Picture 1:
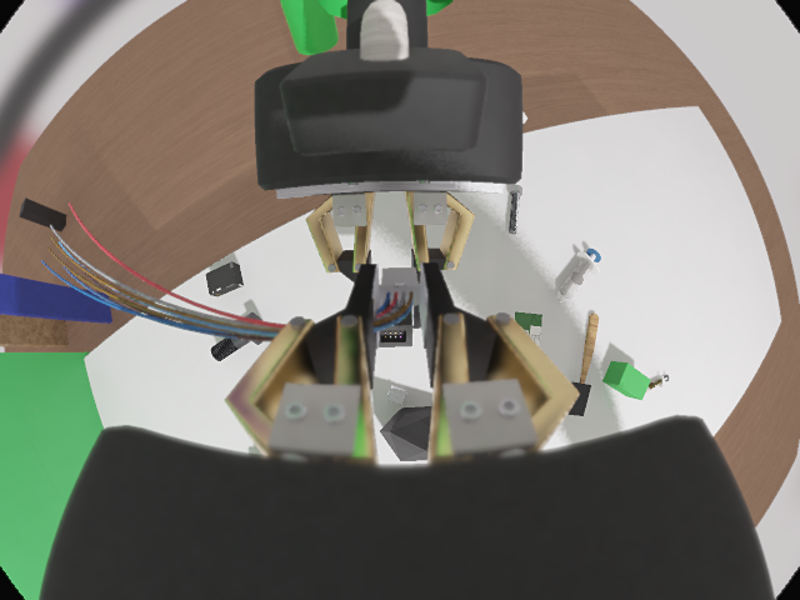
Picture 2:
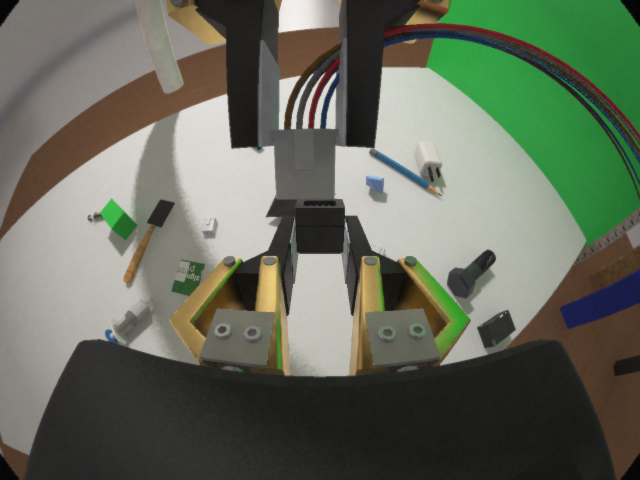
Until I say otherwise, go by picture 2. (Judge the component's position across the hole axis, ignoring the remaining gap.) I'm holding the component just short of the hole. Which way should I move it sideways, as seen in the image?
Right.
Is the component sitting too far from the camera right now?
No
